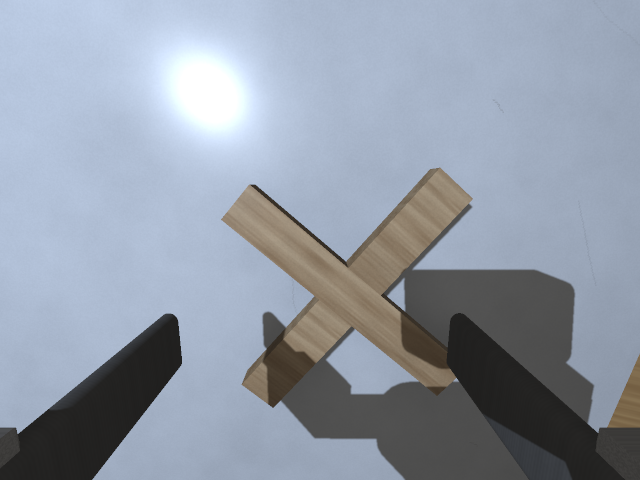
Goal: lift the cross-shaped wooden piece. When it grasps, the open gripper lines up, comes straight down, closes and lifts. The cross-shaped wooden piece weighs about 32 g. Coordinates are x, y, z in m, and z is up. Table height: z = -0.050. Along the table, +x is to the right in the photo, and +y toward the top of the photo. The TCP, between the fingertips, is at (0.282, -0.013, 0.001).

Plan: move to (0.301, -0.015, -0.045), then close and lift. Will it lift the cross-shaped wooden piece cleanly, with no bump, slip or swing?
Yes

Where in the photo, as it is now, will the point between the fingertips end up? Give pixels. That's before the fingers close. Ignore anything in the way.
(357, 292)

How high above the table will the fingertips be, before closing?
0.005 m
